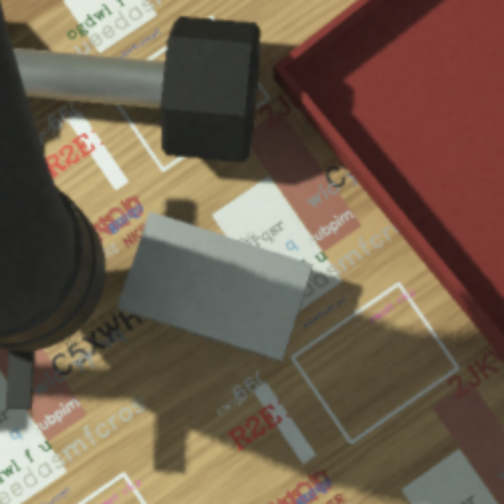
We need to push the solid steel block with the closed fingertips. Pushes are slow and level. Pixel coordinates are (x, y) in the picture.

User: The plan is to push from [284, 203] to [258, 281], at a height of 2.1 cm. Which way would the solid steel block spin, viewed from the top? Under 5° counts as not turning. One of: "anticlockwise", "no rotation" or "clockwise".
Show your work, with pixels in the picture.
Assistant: In the picture, it goes mostly down.
The center of mass is at [216, 288].
The push's line passes right of the center of mass.
Pushing down, right of the center of mass, turns it clockwise.
Answer: clockwise
